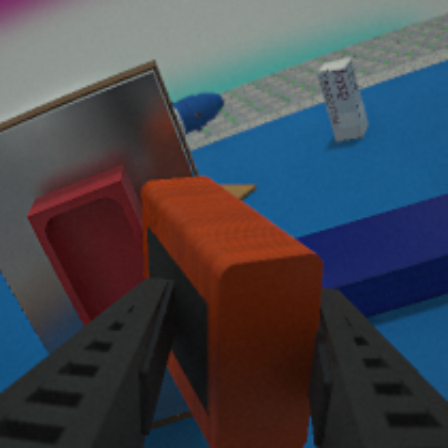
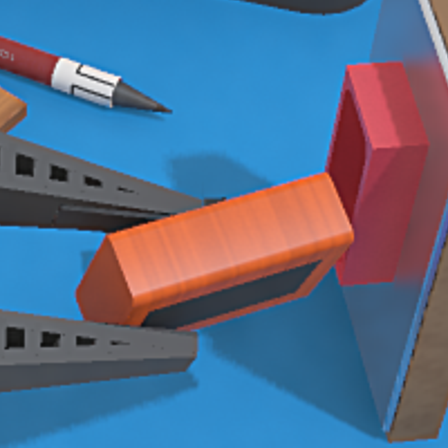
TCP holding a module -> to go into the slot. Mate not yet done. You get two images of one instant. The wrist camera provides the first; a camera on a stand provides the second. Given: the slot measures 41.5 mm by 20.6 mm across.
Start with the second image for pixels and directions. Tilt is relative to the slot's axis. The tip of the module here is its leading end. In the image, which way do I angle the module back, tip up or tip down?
Tip down

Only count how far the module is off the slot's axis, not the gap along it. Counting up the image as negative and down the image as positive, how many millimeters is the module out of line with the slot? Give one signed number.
+12 mm

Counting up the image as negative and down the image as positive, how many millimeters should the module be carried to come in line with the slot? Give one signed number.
-12 mm

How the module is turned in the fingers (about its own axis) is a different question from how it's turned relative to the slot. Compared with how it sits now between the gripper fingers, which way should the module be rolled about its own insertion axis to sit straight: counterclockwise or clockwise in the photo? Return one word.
clockwise

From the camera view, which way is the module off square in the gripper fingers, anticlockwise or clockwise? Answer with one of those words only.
anticlockwise

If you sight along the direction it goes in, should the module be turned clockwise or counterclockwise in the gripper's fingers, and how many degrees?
Clockwise, 2.2 degrees

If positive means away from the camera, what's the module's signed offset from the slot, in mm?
-16 mm

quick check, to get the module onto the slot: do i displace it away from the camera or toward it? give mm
away from the camera, 16 mm

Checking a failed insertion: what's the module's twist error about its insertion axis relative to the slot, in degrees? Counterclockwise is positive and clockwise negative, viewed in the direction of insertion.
-20.6°

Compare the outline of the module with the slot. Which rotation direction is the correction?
Counterclockwise

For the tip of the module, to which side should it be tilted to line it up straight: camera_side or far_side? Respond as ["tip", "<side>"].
["tip", "camera_side"]
